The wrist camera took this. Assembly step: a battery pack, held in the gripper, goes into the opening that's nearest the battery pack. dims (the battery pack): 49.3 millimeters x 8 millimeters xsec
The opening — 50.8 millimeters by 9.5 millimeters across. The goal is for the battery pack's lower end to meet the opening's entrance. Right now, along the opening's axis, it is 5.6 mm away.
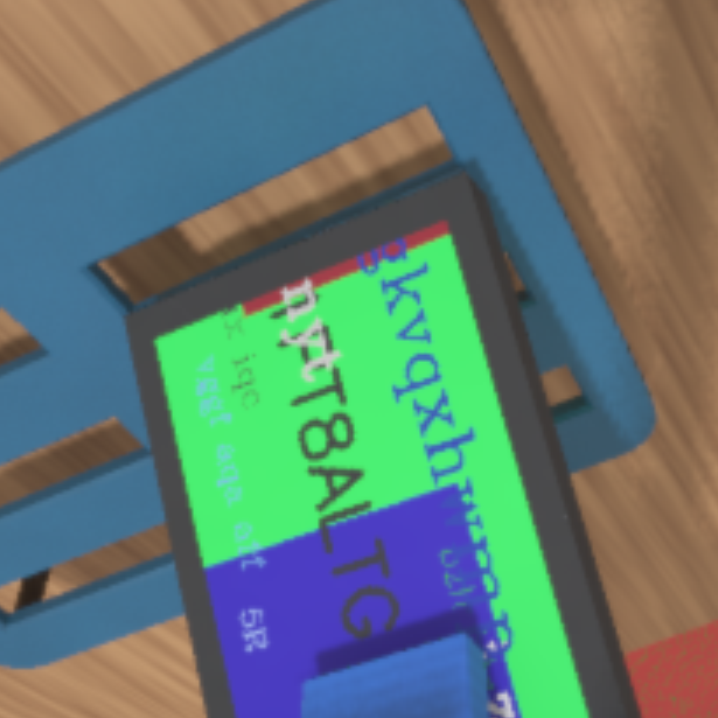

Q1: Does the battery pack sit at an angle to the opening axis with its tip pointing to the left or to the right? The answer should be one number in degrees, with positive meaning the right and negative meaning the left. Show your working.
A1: Tip at [300, 255]
50 mm back along its center line: [396, 638]
If it were straight, that would be at [282, 564]
The difference has a component of 134.9 px to the right
At about 9.41 px/mm, that's 134.9 / 9.41 = 14.3 mm
Its back end leans asin(14.3 / 50) = 17° that way, so its tip points to the left
Final answer: -17
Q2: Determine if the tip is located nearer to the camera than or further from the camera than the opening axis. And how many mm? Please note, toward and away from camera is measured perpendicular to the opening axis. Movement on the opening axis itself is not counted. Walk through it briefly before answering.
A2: Tip at [300, 255], opening at [268, 221]
Gap along the axis ≈ 5.6 mm
Pushed straight in, it lands at [302, 231]
Its miss has a component of 5.2 px further from the camera
Scale that way ≈ 6.43 px/mm
Offset = 5.2 / 6.43 = 0.8 mm
Final answer: further, 0.8 mm
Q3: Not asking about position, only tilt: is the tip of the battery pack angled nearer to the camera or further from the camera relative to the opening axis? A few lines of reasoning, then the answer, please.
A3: If it were straight, the battery pack would be seen about 36° from end-on
It's seen about 65° from end-on
Its back end leans 65 - 36 = 29° further from the camera, so its tip points nearer to the camera
Final answer: nearer
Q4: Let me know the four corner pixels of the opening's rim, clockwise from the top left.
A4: [86, 270], [426, 109], [460, 170], [131, 320]
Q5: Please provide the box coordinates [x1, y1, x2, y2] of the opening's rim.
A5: [86, 109, 460, 320]
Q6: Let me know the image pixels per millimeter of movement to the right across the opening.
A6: 7.8
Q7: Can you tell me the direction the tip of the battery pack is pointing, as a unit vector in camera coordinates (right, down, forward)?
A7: [-0.26, -0.94, 0.22]
